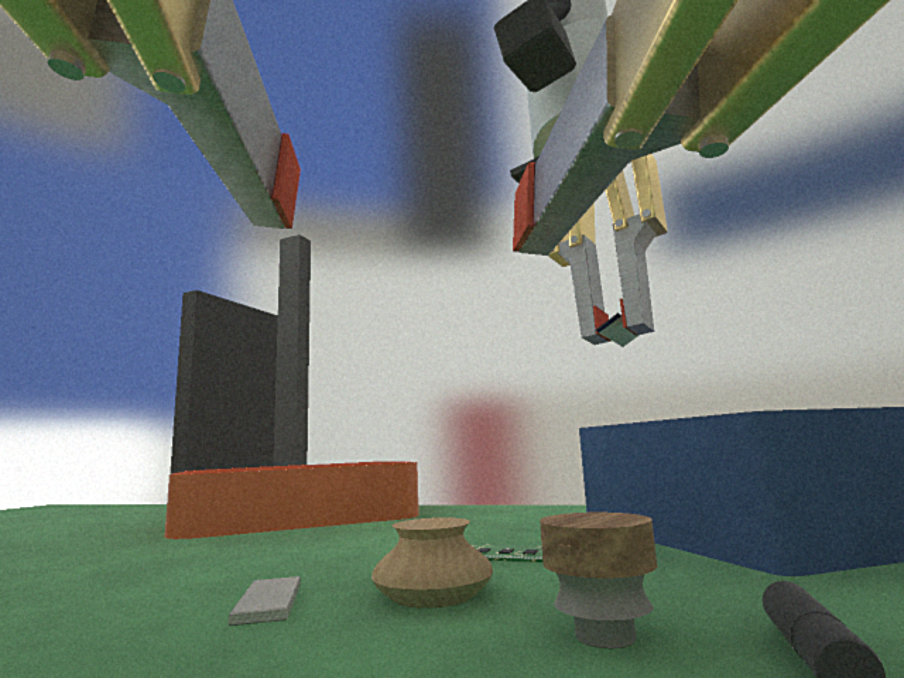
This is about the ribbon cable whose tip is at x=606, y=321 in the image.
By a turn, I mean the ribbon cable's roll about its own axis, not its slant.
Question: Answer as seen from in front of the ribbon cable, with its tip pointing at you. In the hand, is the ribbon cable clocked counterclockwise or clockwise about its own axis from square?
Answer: counterclockwise
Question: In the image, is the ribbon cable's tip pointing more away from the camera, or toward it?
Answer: toward
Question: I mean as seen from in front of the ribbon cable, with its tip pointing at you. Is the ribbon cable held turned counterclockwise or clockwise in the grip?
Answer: counterclockwise
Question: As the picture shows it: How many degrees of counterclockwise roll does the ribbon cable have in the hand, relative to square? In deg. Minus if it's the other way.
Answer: 25.0
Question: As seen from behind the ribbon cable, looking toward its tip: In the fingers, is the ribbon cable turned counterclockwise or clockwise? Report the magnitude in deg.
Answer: clockwise, 25.0 degrees
